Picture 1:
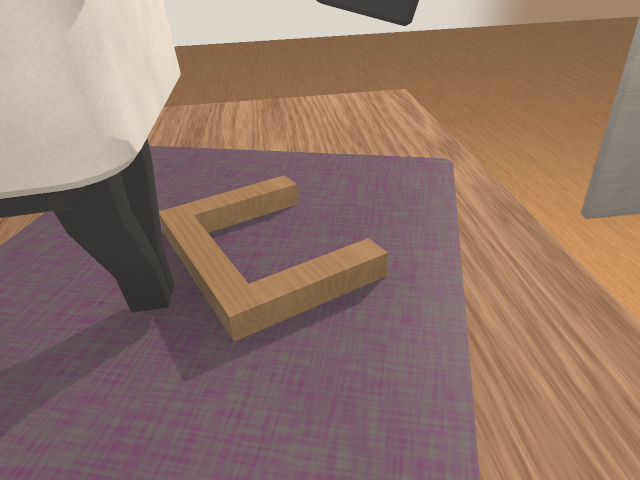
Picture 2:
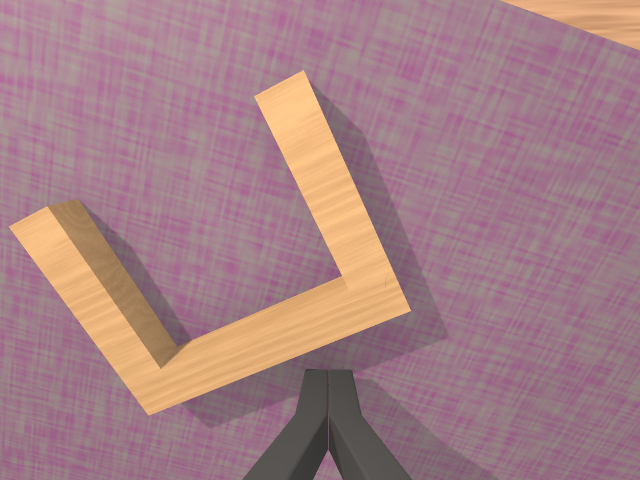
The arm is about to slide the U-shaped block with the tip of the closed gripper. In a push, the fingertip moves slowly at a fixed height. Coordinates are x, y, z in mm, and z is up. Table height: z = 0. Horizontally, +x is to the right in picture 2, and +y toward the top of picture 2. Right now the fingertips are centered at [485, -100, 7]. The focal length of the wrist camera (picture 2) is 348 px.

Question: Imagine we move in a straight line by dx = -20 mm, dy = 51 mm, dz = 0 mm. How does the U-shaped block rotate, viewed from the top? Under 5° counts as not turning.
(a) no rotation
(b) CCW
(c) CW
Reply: b

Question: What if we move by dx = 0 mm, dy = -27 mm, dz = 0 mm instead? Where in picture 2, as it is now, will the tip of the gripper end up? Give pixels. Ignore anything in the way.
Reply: [328, 440]

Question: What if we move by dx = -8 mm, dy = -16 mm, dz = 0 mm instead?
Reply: [308, 418]
